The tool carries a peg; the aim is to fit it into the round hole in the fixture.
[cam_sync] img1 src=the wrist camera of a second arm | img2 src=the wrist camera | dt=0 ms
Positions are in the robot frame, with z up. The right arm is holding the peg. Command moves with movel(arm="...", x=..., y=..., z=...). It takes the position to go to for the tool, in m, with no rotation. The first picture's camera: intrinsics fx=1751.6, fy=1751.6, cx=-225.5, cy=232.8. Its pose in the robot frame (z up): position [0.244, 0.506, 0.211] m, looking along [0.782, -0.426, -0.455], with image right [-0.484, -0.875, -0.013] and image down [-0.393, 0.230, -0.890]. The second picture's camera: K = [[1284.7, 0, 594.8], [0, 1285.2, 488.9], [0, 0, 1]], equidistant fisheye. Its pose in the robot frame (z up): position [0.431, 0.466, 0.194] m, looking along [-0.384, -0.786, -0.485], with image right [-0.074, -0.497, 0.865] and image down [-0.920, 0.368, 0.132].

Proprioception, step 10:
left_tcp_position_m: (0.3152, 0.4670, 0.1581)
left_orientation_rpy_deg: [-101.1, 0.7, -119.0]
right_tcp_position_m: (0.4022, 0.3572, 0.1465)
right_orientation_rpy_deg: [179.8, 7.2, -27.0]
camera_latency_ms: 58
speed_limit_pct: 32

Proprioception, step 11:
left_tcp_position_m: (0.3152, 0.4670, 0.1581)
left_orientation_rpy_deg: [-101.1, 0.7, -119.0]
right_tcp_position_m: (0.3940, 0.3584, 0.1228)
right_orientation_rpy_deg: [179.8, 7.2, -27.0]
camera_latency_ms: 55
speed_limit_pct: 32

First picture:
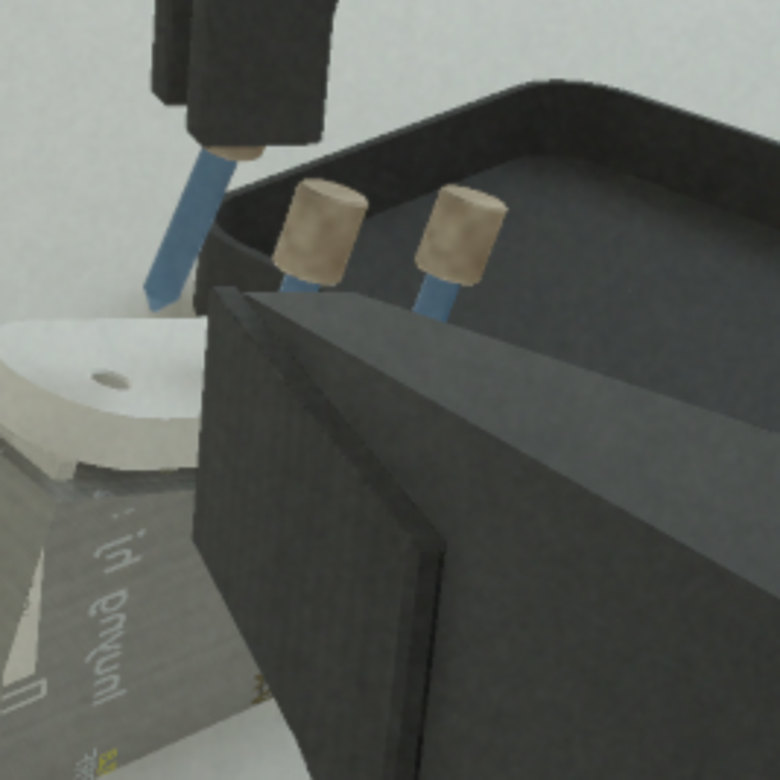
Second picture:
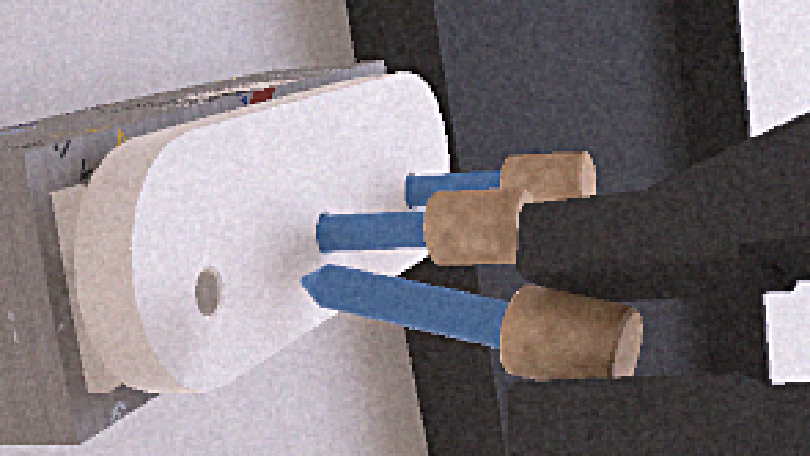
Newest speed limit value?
32%
